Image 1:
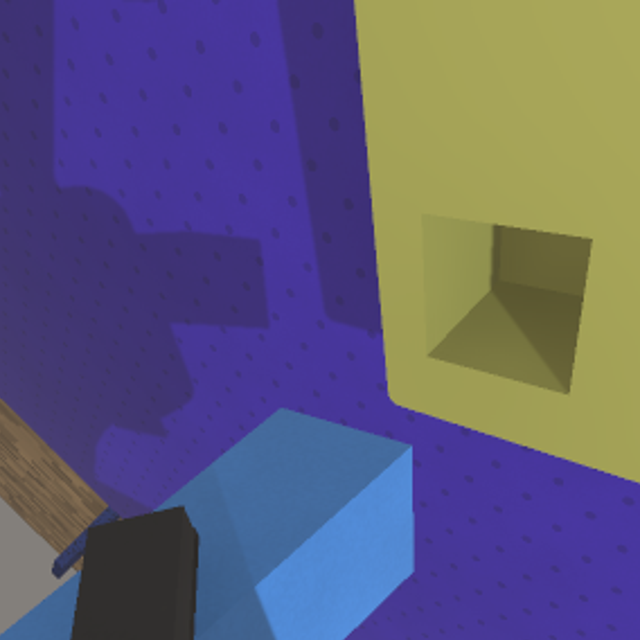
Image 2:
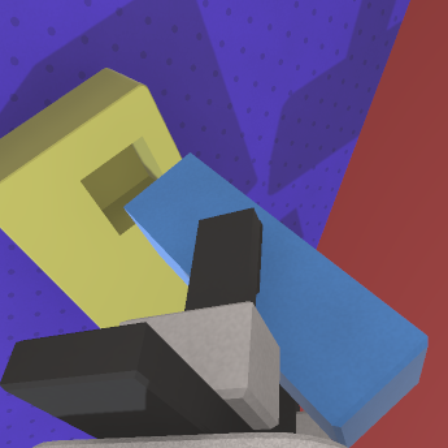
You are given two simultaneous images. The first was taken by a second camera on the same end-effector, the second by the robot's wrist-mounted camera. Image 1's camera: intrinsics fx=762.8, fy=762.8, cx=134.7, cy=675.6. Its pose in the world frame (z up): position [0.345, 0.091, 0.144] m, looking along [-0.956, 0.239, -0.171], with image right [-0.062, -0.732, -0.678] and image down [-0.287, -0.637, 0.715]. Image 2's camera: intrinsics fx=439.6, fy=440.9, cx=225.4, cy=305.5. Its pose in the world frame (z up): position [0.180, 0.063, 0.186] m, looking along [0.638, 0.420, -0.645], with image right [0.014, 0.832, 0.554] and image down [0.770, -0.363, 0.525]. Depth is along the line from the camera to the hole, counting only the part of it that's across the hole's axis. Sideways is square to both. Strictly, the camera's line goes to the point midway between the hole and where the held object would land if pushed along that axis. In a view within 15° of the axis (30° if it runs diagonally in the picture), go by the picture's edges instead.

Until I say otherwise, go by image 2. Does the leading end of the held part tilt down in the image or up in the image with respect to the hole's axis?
Up
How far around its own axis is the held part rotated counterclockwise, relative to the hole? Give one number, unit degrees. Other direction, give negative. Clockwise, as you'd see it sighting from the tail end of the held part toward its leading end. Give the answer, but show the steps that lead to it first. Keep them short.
Across its leading end, its midline runs from [143, 229] to [199, 182]
Matched to the hole, that would run from [142, 227] to [200, 184]
So it's rolled about 4° counterclockwise
=> 4
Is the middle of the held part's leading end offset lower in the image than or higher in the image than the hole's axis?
Higher
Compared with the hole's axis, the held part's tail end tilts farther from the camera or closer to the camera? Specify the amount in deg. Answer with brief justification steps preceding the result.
Leading end at [172, 205]
50 mm back along its center line: [288, 313]
If it were straight, that would be at [283, 294]
The difference has a component of 17.8 px farther from the camera
At about 2.59 px/mm, that's 17.8 / 2.59 = 6.9 mm
Its tail end leans asin(6.9 / 50) = 8° that way, so its leading end points closer to the camera
=> Farther, 8°
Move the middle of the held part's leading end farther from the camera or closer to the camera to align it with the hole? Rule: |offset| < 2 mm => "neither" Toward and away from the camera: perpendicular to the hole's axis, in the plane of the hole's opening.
Farther
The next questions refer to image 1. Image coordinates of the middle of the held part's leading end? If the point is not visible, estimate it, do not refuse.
[352, 486]
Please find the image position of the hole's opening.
[497, 306]
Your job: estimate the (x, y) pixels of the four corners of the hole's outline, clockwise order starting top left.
[421, 213], [592, 238], [569, 395], [426, 356]
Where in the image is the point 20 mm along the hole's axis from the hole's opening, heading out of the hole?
[416, 391]
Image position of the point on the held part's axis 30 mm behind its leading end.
[219, 604]
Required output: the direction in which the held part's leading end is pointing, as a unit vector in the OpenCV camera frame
[0.72, -0.64, 0.29]
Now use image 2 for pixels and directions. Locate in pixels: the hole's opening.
[130, 188]
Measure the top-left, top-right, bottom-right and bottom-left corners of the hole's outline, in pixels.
[79, 180], [142, 136], [174, 194], [119, 235]
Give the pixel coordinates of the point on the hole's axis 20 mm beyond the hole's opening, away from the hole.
[156, 210]
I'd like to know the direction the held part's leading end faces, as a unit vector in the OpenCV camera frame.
[-0.59, -0.61, 0.53]
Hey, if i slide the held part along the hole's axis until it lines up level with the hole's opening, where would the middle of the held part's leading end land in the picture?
[124, 167]
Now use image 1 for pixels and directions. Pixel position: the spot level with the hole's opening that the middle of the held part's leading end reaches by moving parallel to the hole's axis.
[484, 345]
